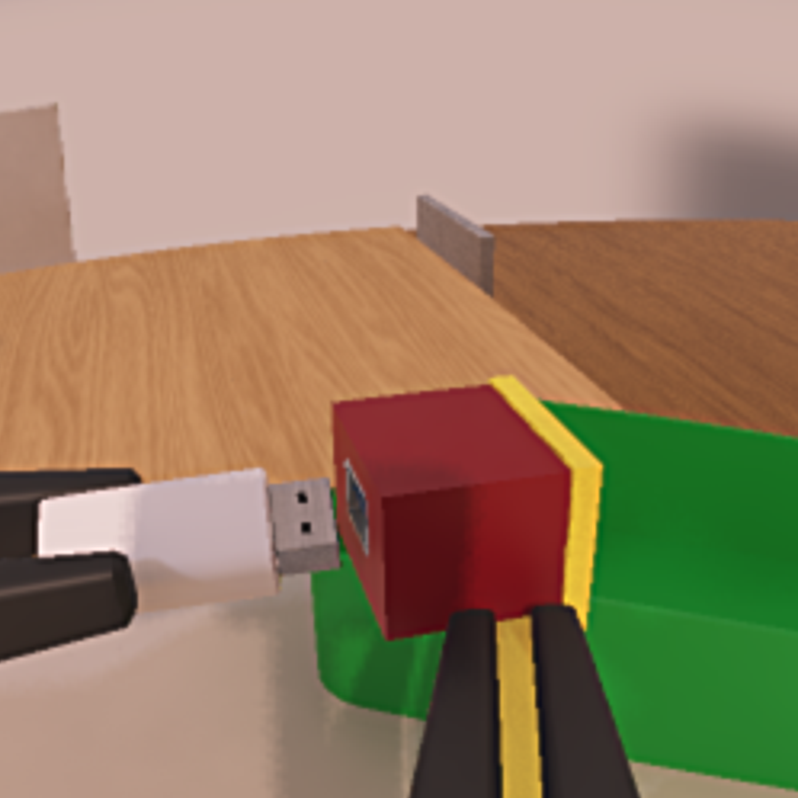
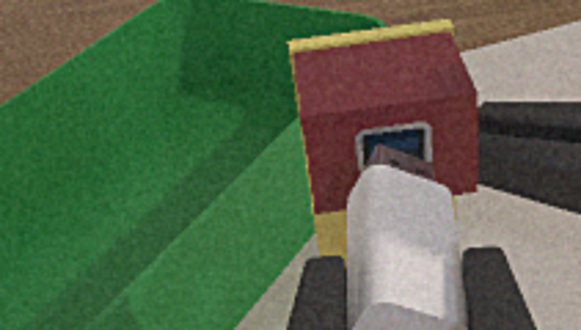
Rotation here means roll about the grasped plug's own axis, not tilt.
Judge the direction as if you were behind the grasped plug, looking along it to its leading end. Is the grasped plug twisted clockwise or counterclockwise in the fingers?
Clockwise
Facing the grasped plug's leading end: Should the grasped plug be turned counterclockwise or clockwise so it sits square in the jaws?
Clockwise
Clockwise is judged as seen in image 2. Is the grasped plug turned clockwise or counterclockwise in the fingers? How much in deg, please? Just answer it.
28° clockwise
